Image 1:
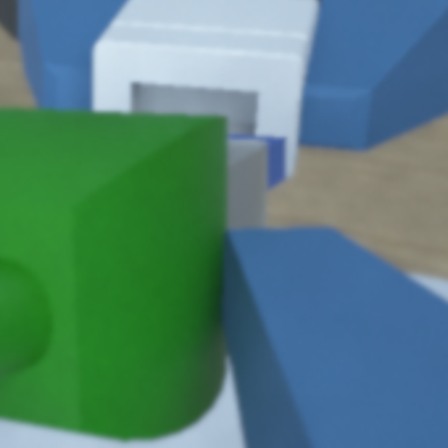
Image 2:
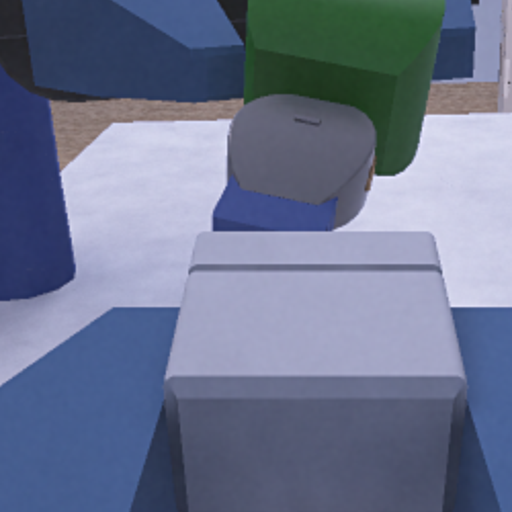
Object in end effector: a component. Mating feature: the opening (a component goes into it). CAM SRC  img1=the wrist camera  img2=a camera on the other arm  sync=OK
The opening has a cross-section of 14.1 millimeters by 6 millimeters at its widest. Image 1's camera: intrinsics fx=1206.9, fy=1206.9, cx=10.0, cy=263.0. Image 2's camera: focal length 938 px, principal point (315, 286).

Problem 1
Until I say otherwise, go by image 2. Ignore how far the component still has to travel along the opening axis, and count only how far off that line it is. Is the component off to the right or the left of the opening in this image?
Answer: The left

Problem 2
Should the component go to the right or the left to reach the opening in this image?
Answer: The right

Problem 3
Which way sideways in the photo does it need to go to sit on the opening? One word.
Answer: right

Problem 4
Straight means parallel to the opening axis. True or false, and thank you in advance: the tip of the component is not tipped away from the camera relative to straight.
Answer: False

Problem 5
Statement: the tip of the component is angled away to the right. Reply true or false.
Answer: false

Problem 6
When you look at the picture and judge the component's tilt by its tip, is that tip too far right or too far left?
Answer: The tip is too far left.
